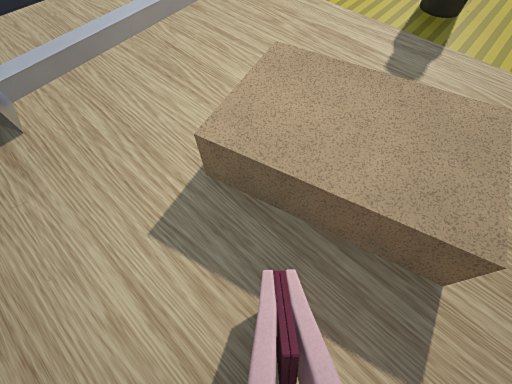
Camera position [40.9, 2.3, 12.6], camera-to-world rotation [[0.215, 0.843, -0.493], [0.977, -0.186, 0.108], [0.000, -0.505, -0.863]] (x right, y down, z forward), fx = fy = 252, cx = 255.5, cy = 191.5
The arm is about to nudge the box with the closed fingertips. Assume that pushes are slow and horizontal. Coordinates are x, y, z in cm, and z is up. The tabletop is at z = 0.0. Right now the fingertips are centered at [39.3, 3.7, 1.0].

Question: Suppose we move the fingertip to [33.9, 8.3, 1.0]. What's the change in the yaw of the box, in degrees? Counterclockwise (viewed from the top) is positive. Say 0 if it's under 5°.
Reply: 0

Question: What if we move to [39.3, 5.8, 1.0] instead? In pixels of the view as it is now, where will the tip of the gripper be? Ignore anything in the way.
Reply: [324, 277]

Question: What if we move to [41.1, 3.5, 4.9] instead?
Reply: [300, 337]

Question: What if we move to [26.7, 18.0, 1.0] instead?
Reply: [420, 69]
